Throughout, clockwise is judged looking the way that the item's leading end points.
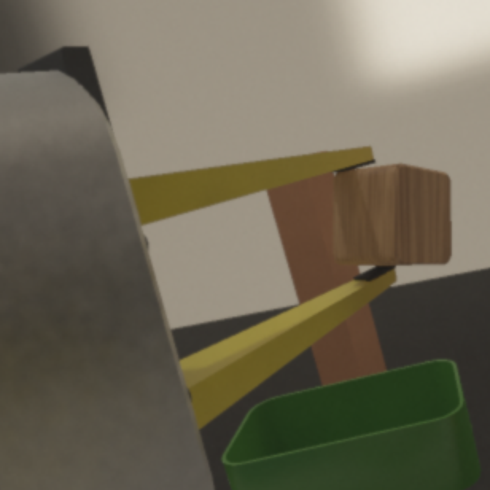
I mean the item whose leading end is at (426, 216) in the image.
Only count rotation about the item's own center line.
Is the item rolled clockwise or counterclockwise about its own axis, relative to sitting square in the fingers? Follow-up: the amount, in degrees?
counterclockwise, 17.0 degrees
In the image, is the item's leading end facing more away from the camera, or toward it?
toward
